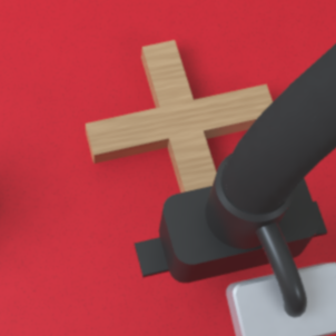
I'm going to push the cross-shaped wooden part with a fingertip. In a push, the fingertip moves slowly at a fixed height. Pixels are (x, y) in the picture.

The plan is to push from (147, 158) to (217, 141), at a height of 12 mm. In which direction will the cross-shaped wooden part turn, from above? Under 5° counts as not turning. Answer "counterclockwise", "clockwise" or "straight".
counterclockwise
